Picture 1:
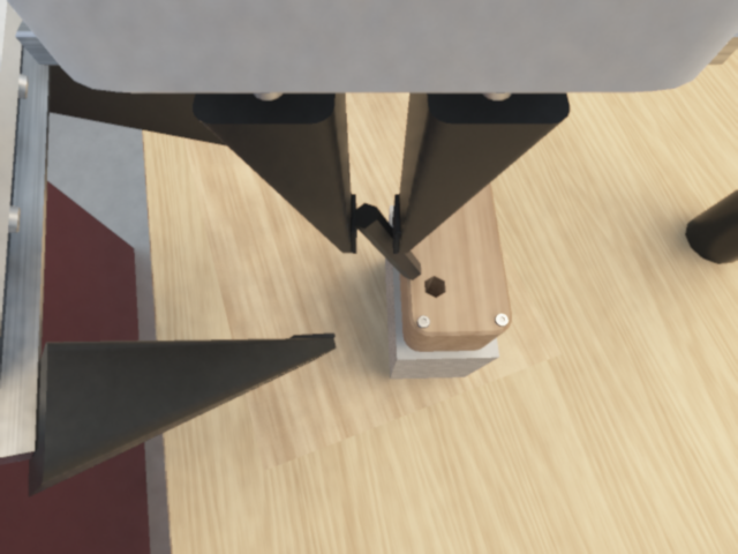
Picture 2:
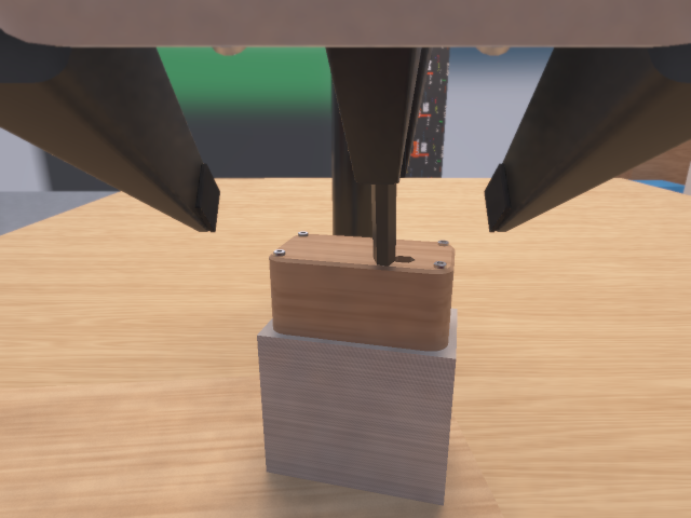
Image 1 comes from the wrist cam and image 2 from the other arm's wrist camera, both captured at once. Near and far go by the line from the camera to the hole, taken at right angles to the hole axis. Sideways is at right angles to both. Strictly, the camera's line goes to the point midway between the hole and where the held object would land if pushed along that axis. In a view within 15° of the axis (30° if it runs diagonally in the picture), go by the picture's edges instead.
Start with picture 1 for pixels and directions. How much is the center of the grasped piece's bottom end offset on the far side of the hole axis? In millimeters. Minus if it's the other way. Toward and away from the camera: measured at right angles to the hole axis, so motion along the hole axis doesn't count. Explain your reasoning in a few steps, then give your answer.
Picture 1: lower end at (412, 270), hole at (435, 286)
Picture 2: lower end at (384, 259), hole at (403, 259)
Let g be the gap along the axis, d the offset away from picture 1's camera, and s the offset to the right in picture 1
s ≈ -11.3 mm
In picture 1 it looks 2.4 mm out along the axis: 0.37 g + 0.92 d + 0.08 s = 2.4
In picture 2 it looks -0.3 mm out along the axis: 0.95 g + 0.15 d + 0.28 s = -0.3
Solving: g = 2.6 mm, d = 2.5 mm
So: 2.5
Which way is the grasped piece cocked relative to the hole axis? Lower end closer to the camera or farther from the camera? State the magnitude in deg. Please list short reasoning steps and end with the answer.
Lower end at (412, 270)
50 mm back along its center line: (367, 218)
If it were straight, that would be at (428, 207)
The difference has a component of 23.3 px closer to the camera
At about 2.87 px/mm, that's 23.3 / 2.87 = 8.1 mm
Its rear end leans asin(8.1 / 50) = 9° that way, so its lower end points farther from the camera
So: farther, 9 deg
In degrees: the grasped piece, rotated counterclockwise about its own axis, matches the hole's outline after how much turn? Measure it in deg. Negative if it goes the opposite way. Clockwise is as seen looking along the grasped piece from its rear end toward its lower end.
1
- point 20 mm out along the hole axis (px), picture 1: (443, 268)
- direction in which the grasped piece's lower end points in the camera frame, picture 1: [0.37, 0.30, 0.88]
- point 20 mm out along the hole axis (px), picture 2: (405, 212)
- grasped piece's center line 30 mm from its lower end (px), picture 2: (383, 194)
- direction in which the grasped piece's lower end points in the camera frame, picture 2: [0.06, 0.77, 0.64]
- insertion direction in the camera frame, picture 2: [0.00, 0.95, 0.31]
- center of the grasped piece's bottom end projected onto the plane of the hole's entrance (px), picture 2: (384, 265)
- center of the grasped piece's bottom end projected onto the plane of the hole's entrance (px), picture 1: (411, 272)
